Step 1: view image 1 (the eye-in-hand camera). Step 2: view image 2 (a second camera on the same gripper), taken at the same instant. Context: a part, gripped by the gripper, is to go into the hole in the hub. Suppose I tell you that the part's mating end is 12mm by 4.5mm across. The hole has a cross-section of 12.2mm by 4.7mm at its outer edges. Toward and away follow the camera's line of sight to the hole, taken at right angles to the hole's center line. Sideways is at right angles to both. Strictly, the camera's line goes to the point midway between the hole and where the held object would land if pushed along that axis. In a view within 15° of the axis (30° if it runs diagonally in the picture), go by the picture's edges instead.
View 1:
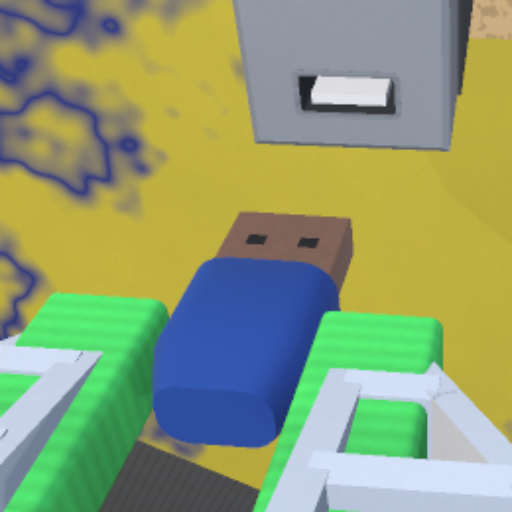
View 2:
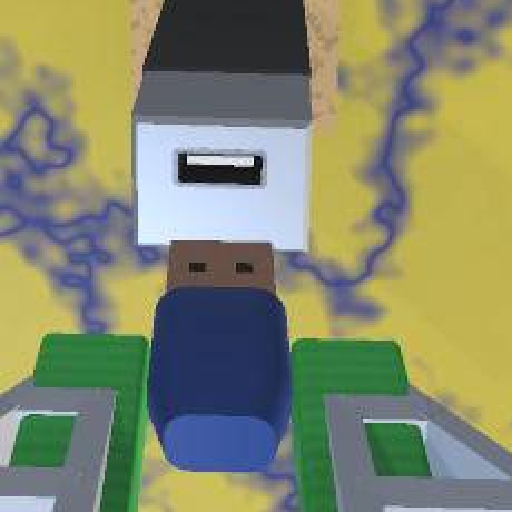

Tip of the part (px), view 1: (297, 232)
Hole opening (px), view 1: (347, 95)
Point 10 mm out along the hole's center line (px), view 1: (335, 131)
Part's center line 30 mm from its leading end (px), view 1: (215, 415)
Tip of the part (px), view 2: (221, 256)
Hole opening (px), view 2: (219, 168)
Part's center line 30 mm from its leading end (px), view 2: (219, 441)
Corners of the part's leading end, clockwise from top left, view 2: (170, 238), (272, 240), (271, 274), (170, 272)
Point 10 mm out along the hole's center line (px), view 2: (216, 201)
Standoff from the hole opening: 28 mm
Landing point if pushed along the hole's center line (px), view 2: (229, 152)
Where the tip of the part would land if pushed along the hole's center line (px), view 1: (337, 115)

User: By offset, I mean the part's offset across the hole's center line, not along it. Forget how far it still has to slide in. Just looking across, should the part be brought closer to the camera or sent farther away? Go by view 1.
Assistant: closer

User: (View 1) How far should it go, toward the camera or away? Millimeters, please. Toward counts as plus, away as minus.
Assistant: +3 mm

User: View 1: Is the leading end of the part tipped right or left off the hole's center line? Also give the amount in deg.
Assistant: Right, 3°

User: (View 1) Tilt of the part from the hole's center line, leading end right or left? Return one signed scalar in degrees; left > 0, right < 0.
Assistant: -3

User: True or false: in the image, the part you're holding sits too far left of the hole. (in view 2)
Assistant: False

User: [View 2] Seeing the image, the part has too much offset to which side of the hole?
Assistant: The right

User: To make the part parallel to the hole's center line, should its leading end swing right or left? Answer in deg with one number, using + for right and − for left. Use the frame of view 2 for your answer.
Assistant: 2

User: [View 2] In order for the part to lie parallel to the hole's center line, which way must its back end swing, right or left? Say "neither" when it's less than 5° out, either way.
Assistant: neither
